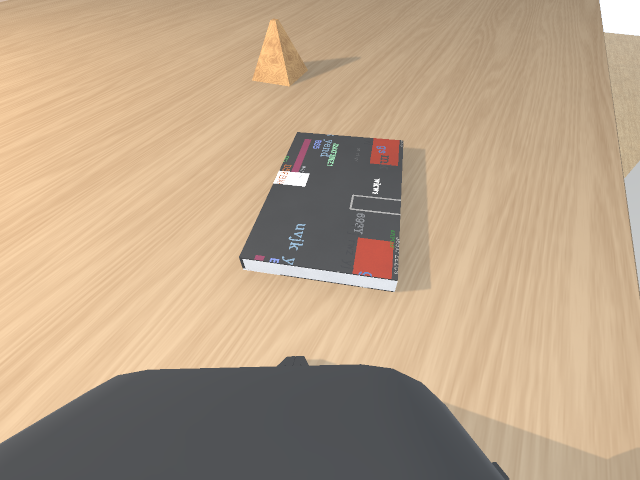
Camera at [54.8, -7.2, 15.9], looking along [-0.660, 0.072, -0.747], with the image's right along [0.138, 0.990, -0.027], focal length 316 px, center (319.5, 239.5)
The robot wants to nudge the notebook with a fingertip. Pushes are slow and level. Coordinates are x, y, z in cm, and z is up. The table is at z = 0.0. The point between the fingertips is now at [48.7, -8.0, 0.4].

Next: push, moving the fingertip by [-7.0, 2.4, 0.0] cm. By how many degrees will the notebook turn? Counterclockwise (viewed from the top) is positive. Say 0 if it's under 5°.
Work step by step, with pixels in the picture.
The push goes from [295, 360] to [324, 247].
In the picture, it goes mostly up.
The center of mass is at [335, 195].
The push's line passes through the center of mass.
Pushing up, through the center of mass, slides it with almost no turn.
Answer: 0

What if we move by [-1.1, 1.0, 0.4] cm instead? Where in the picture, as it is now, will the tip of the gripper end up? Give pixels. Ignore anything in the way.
[312, 334]

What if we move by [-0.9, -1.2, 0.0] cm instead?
[271, 346]

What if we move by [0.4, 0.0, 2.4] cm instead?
[291, 347]

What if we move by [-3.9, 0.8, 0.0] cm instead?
[303, 291]

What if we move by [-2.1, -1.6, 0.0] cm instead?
[261, 326]
